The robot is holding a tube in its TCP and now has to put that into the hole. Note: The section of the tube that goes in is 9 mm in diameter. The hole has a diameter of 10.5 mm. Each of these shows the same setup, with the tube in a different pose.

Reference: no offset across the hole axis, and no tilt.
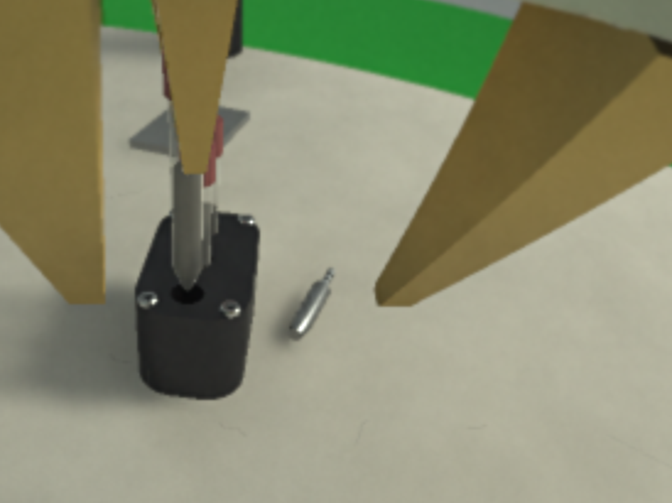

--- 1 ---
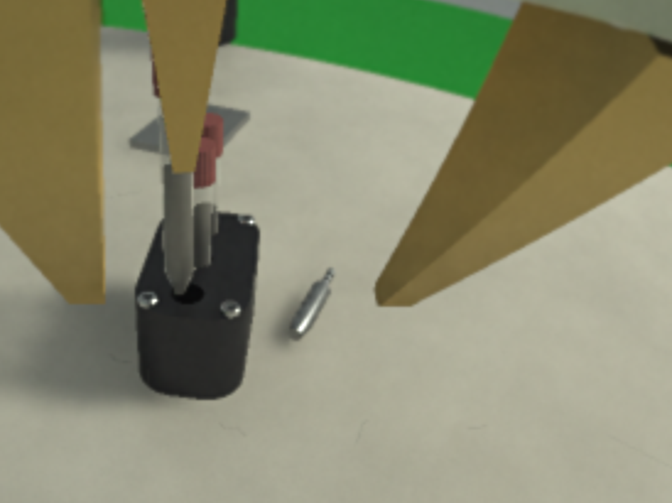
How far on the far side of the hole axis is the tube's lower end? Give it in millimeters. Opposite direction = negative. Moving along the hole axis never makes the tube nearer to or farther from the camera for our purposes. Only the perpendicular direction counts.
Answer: 0
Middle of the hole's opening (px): x=187, y=293
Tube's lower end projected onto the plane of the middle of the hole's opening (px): x=179, y=294

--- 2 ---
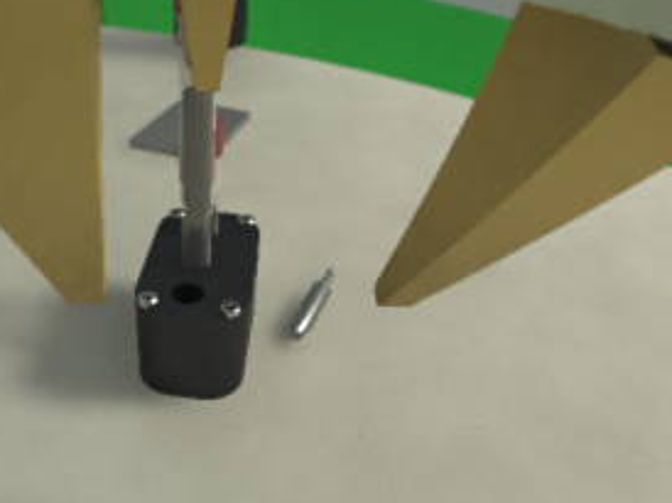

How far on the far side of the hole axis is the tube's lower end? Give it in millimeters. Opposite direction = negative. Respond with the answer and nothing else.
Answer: -2
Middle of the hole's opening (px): x=187, y=293
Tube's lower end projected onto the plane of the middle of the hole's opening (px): x=196, y=298

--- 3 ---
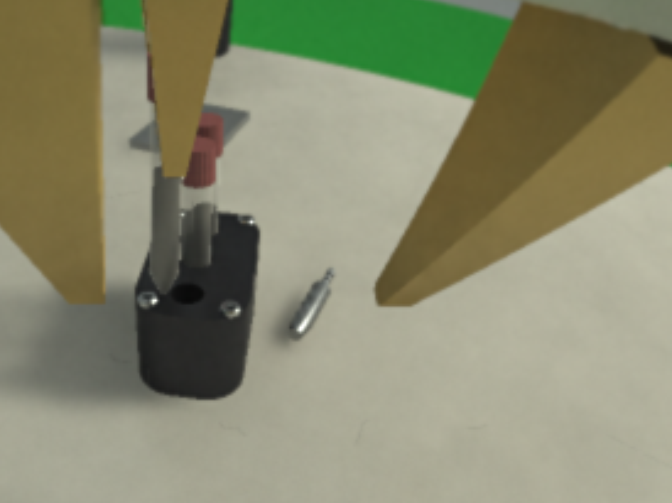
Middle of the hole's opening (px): x=187, y=293
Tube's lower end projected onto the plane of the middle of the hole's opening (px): x=163, y=294

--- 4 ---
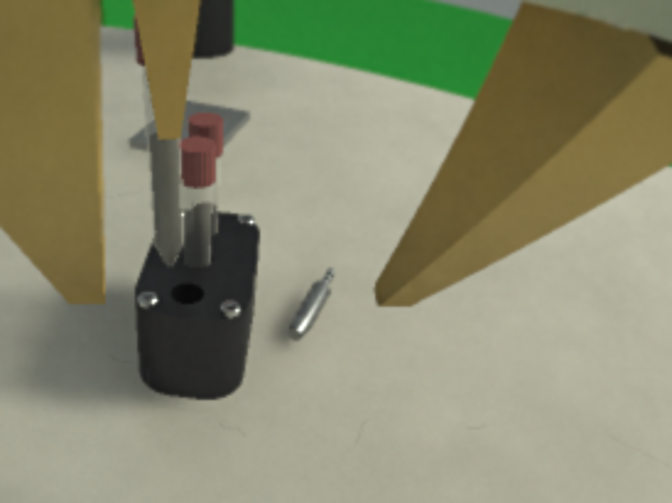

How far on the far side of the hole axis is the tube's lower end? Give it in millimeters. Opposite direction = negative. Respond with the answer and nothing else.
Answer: 1
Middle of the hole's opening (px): x=187, y=293
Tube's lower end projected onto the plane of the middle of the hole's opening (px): x=170, y=291

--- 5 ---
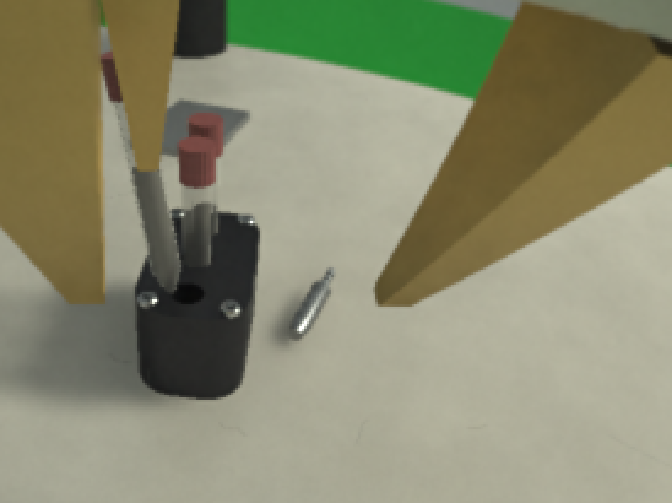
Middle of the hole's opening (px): x=187, y=293
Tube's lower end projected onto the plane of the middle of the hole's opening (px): x=170, y=294

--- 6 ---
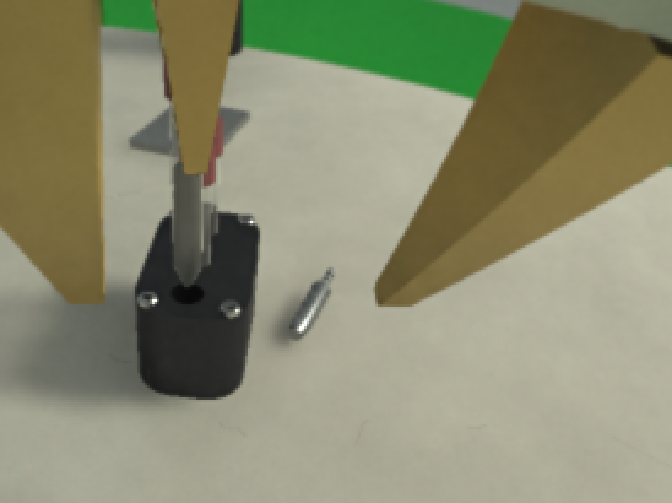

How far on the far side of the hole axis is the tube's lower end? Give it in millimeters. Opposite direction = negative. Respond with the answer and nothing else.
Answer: 2
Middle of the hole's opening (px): x=187, y=293
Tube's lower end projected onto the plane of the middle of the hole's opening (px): x=187, y=289
